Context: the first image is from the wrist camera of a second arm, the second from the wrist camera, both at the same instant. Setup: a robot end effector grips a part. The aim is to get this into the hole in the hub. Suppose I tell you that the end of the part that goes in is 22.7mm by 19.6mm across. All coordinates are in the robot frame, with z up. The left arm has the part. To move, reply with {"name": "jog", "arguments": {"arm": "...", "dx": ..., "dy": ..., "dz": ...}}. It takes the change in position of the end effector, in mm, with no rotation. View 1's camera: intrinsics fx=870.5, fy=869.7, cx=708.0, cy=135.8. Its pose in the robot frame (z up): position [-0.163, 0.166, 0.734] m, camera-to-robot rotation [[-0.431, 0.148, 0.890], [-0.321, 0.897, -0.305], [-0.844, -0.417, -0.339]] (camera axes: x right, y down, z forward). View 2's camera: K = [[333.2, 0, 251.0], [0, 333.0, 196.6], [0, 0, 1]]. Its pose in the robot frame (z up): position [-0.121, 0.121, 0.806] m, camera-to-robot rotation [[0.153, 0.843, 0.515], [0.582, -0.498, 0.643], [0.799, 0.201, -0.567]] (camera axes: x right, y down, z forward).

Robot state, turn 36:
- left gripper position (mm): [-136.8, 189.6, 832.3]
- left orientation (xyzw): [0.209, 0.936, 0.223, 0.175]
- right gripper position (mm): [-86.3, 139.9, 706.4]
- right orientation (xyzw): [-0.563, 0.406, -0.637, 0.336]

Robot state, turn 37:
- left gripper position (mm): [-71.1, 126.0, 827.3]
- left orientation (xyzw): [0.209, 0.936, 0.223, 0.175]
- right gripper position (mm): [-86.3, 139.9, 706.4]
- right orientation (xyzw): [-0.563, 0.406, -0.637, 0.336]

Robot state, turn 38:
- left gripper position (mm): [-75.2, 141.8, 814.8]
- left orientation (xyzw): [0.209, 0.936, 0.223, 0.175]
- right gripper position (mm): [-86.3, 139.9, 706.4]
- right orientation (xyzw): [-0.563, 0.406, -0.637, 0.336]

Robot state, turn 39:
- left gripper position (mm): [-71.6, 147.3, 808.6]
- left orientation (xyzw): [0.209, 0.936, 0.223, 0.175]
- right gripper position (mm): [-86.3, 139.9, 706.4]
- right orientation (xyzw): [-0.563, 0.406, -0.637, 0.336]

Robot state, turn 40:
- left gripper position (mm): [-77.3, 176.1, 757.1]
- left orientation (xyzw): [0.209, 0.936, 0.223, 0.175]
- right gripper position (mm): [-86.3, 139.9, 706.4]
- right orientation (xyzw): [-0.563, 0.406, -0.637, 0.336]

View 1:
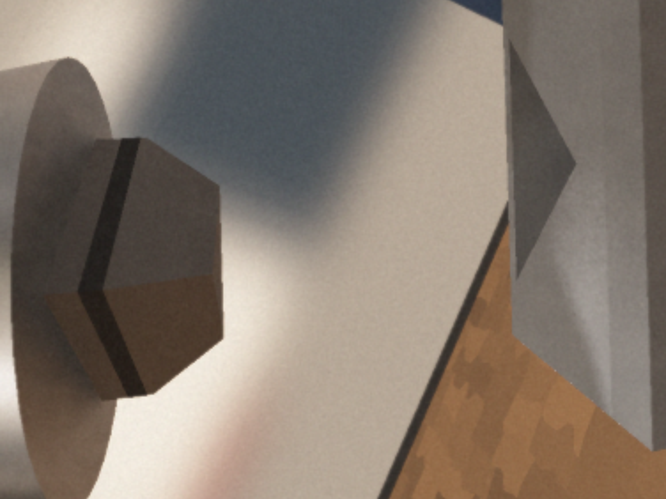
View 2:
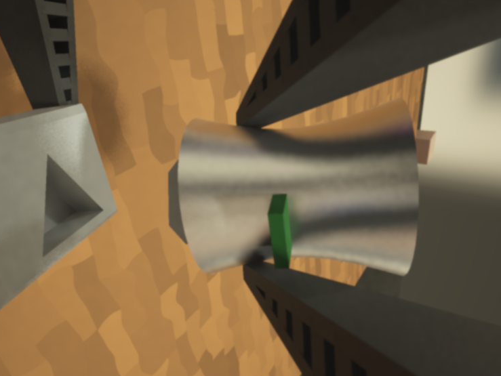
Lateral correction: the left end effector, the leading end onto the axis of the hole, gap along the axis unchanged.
{"name": "jog", "arguments": {"arm": "left", "dx": -3.8, "dy": -6.6, "dz": 3.3}}
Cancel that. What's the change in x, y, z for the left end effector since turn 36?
[59.5, -13.5, -75.2]
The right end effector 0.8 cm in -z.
{"name": "jog", "arguments": {"arm": "right", "dx": 0.0, "dy": 0.0, "dz": -8.0}}
